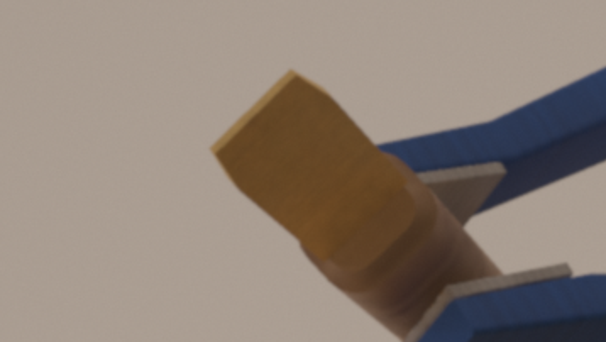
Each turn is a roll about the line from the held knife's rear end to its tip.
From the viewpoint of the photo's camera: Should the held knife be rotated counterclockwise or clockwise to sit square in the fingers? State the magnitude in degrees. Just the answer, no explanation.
10.1 degrees clockwise
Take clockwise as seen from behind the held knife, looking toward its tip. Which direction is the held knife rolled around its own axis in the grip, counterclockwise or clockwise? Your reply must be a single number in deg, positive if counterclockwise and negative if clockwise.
-10.1
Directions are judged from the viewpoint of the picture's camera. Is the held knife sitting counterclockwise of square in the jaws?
Yes
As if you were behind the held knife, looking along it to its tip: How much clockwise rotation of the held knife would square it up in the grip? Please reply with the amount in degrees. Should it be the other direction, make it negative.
-10.1
